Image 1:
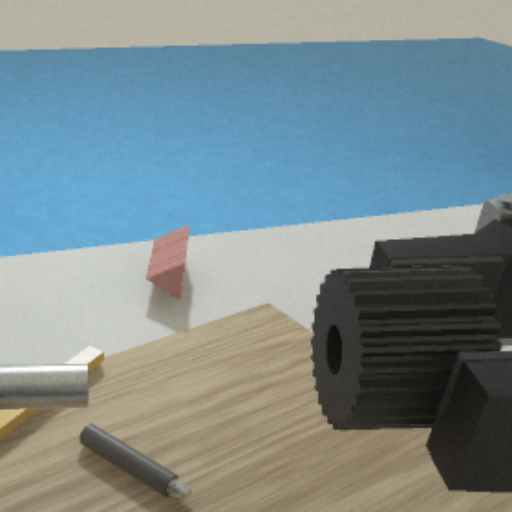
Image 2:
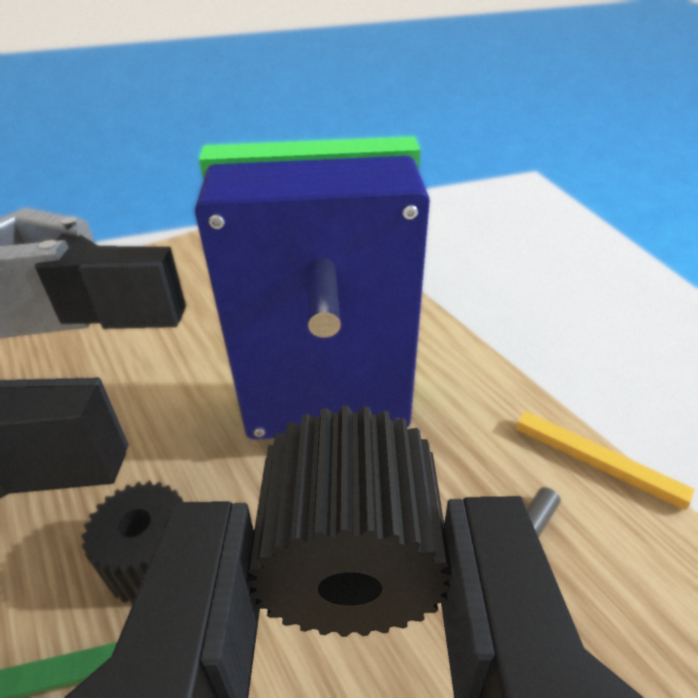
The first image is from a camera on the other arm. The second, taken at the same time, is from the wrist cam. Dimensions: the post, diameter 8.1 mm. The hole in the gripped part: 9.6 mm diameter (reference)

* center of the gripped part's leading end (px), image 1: (333, 349)
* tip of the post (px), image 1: (87, 385)
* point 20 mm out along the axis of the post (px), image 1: (194, 383)
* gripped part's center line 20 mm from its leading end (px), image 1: (439, 346)
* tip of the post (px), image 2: (324, 325)
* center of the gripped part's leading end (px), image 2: (349, 466)
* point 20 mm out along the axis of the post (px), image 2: (327, 381)
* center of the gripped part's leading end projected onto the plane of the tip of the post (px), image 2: (335, 308)
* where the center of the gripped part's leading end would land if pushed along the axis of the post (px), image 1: (86, 353)
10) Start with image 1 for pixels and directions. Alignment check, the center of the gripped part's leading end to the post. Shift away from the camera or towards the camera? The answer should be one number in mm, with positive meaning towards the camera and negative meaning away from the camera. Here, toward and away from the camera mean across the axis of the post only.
-0.5
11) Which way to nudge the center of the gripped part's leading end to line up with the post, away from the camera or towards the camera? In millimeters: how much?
away, 0.5 mm
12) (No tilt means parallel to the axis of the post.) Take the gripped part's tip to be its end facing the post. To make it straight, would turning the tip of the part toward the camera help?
Yes
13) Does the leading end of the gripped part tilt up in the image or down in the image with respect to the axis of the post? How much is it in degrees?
down, 1 degree
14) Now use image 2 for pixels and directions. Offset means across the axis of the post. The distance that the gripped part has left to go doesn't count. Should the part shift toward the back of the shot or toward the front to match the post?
Toward the back
